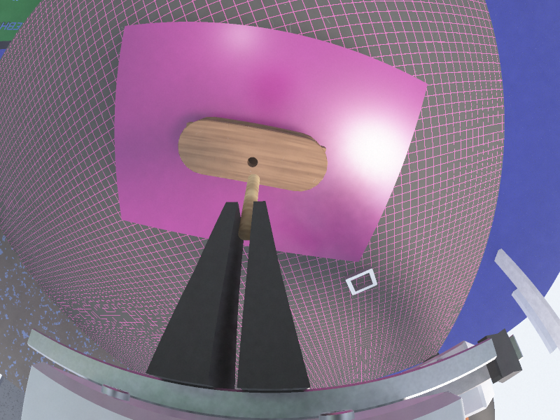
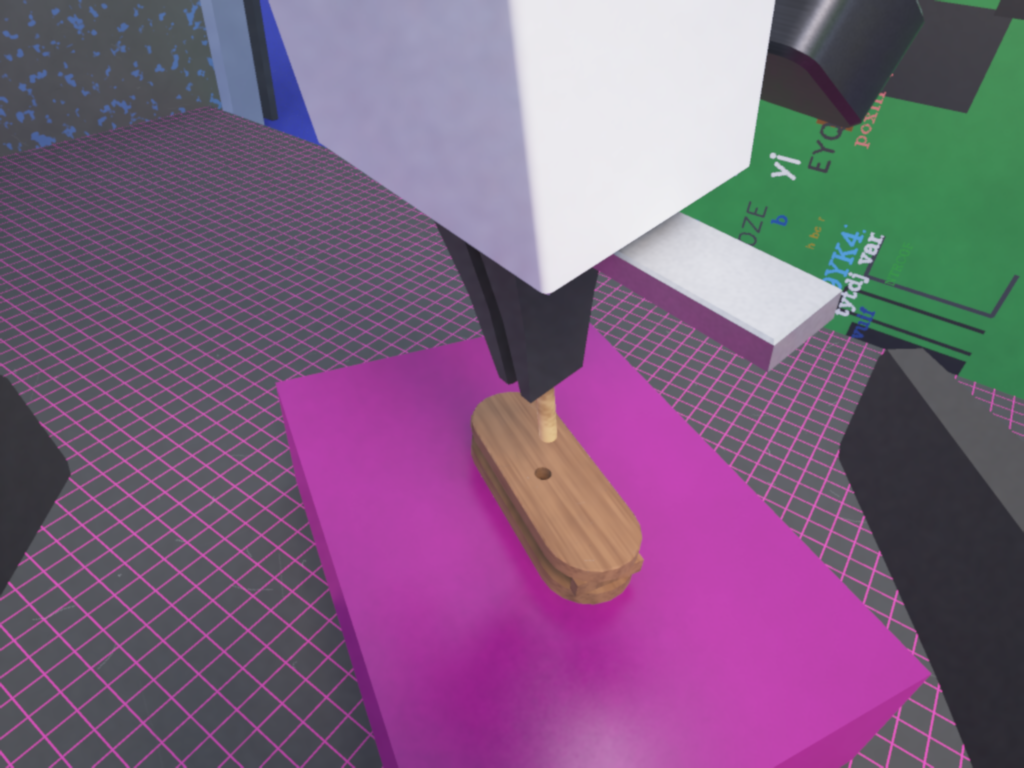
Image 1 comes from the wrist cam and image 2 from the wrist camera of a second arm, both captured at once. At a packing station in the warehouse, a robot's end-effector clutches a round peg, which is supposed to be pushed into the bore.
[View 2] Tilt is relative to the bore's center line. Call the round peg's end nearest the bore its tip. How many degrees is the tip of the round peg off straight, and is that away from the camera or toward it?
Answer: 7.1°, away from the camera
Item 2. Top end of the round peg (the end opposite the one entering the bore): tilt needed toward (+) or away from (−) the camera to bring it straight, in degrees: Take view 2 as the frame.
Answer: -7.1°
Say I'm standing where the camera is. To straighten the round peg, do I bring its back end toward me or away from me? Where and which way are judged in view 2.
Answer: Away
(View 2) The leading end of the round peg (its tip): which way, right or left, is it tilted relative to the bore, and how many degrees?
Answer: Right, 7.7°
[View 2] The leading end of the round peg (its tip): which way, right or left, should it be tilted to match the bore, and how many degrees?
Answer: Left, 7.7°
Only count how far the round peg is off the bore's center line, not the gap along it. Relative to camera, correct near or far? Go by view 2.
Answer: Far
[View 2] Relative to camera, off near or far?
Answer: Near
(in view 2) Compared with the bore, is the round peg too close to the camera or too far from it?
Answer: Too close
